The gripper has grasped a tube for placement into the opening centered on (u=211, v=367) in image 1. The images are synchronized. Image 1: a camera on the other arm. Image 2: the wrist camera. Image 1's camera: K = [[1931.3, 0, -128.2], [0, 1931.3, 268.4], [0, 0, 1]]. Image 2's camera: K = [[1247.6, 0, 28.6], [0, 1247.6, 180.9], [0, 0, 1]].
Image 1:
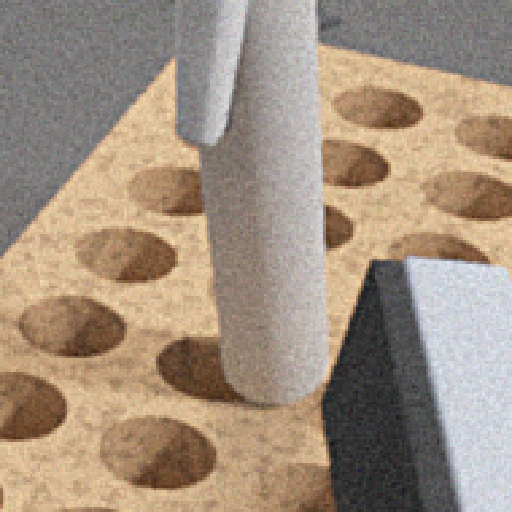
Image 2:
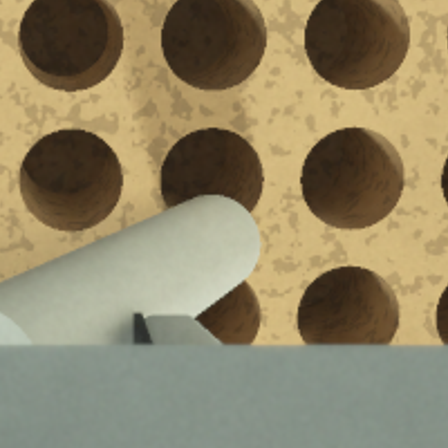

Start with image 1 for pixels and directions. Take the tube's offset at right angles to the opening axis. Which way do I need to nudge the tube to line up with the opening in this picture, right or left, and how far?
Left, 9.5 mm

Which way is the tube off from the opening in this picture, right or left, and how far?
Right, 9.5 mm

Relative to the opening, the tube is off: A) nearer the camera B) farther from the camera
A

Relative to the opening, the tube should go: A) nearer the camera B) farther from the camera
B

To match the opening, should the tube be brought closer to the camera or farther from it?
Farther

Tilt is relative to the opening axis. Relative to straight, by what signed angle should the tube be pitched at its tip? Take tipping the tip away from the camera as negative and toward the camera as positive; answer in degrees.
+22°

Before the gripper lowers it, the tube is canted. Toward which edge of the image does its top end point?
Left

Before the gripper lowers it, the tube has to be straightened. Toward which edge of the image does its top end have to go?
Right

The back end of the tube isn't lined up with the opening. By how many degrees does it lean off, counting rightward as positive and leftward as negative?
-7°
